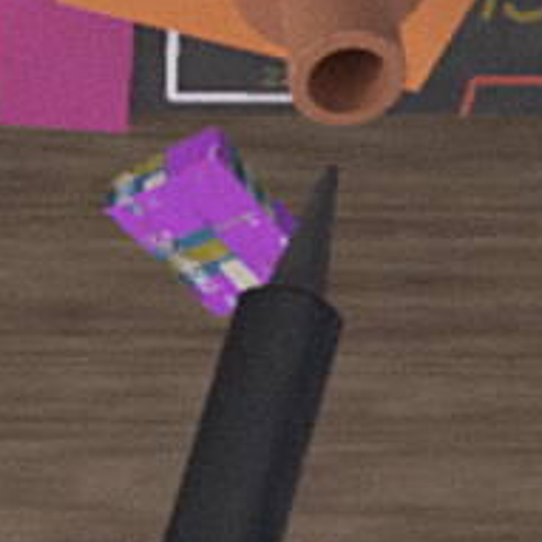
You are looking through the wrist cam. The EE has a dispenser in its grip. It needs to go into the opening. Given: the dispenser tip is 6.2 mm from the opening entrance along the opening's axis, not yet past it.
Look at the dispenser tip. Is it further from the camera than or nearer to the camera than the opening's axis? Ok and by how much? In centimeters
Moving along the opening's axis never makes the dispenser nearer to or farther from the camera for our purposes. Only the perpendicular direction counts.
1.32 cm further
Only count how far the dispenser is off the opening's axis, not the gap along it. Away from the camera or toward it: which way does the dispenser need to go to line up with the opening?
toward
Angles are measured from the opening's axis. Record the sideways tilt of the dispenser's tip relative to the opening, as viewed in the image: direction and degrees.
Right, 21°
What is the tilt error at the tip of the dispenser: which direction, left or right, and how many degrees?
Right, 21°
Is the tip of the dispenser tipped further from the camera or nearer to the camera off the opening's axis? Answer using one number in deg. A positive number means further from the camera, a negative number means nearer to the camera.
-15
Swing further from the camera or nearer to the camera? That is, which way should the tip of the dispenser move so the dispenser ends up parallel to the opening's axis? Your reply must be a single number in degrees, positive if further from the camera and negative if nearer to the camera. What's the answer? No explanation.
15
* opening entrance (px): [348, 81]
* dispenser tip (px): [332, 167]
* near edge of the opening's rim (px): [344, 48]
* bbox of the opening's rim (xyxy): [306, 47, 389, 113]
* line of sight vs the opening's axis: 41°
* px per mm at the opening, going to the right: 6.0
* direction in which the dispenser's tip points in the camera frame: [0.29, -0.93, 0.21]
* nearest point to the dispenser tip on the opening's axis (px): [351, 106]
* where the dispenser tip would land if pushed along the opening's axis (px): [329, 143]
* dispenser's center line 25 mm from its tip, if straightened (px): [344, 275]
